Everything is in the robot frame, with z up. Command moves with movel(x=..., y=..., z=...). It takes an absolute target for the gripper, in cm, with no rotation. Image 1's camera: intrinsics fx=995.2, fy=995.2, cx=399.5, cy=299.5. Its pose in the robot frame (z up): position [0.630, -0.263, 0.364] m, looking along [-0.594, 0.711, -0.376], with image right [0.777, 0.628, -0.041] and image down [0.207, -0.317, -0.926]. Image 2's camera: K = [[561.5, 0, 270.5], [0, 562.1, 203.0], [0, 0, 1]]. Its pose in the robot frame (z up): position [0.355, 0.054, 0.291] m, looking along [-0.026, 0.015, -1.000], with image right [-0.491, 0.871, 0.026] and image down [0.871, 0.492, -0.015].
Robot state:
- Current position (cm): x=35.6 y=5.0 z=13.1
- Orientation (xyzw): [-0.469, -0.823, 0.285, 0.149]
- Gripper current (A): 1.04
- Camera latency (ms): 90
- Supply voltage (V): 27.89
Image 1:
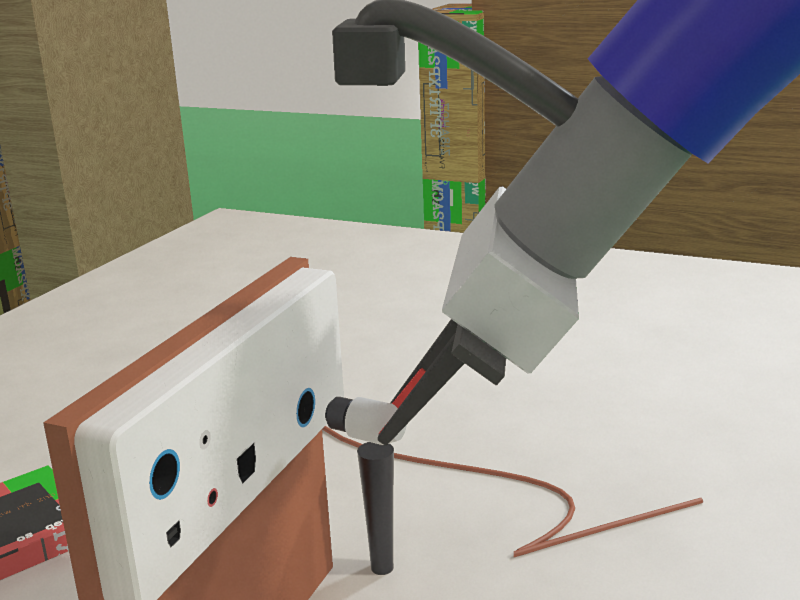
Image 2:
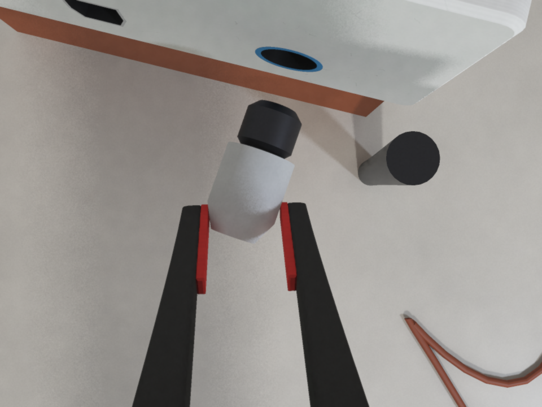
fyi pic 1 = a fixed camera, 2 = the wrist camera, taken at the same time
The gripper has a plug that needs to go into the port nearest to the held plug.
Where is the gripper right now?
x=35.6 y=5.0 z=13.1
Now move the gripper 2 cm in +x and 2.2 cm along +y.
movel(x=37.6, y=7.2, z=13.1)
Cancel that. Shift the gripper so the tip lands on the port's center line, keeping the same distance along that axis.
movel(x=35.6, y=5.0, z=13.1)
